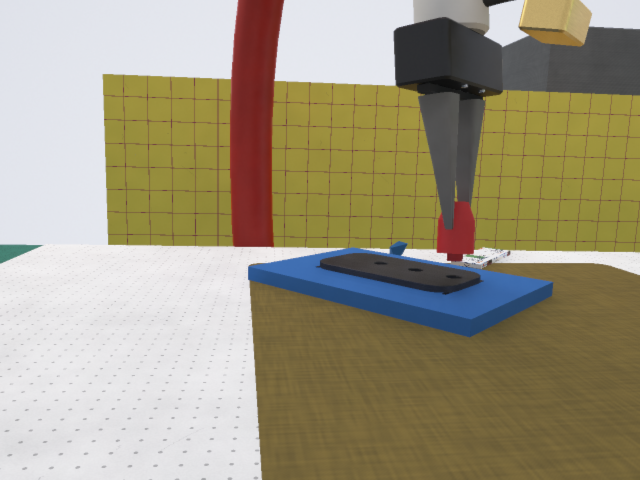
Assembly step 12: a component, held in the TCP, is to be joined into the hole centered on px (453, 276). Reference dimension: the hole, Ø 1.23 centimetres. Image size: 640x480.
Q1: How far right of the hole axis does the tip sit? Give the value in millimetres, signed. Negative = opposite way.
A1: -0.2

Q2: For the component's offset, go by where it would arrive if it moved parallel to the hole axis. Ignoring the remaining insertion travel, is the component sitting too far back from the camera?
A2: No.

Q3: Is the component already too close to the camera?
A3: Yes

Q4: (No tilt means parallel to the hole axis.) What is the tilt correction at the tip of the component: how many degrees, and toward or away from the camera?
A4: 9° away from the camera

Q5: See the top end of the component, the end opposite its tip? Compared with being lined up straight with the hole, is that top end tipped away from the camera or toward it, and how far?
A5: Away from the camera, 9 degrees.
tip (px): [454, 261]
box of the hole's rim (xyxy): [446, 275, 461, 278]
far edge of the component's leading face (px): [454, 260]
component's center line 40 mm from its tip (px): [457, 209]
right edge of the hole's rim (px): [461, 277]
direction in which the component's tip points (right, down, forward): [-0.05, 1.00, 0.01]
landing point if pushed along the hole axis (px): [453, 280]
